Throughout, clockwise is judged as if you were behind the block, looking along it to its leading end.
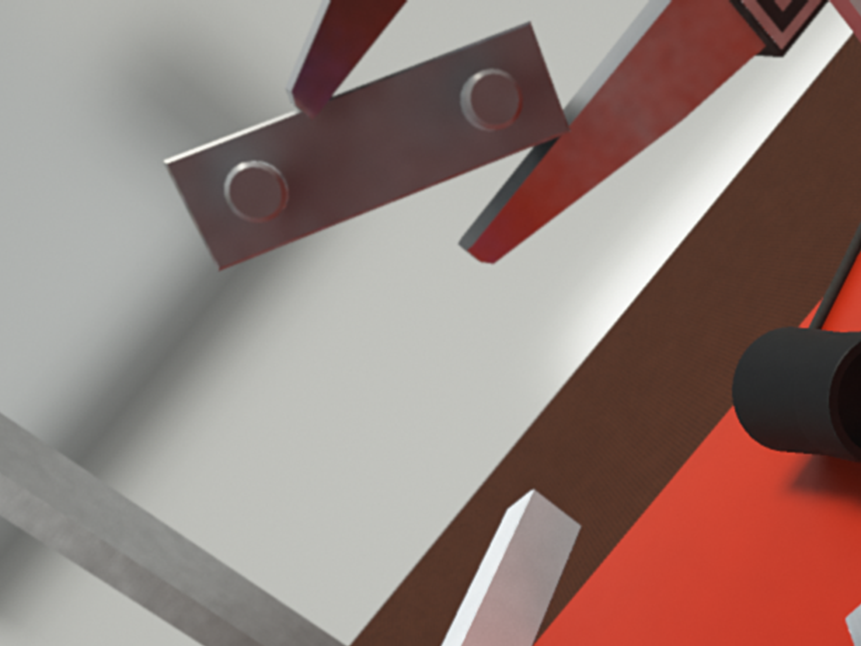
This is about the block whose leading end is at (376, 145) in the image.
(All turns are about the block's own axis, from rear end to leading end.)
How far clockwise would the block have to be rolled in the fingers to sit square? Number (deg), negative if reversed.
28
